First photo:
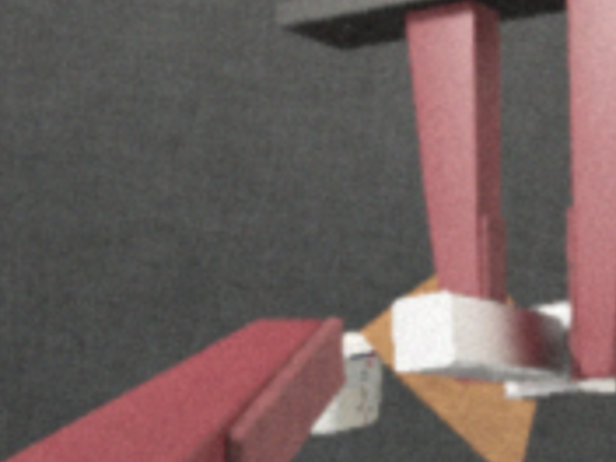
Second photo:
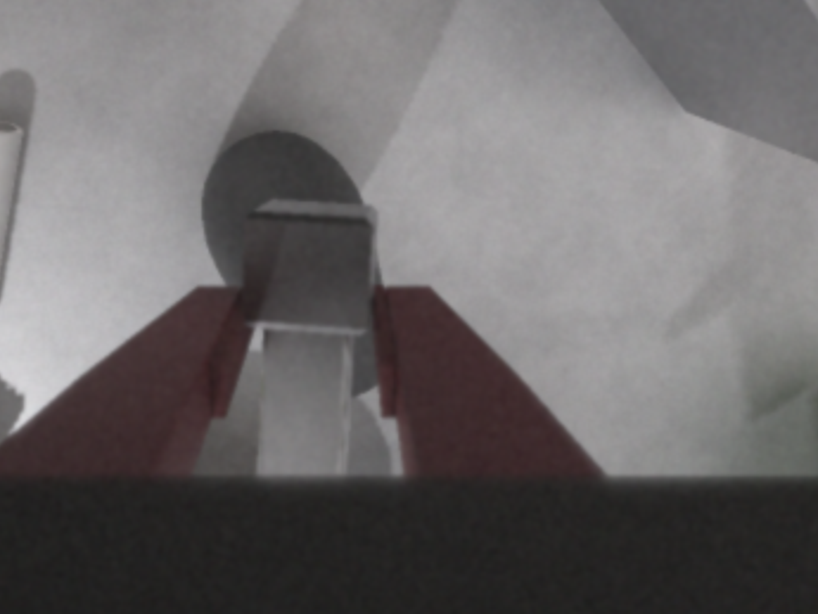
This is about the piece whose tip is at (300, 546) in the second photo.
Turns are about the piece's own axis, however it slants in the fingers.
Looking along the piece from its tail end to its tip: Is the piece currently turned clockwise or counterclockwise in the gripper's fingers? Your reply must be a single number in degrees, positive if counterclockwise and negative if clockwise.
-4

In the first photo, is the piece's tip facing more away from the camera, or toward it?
toward
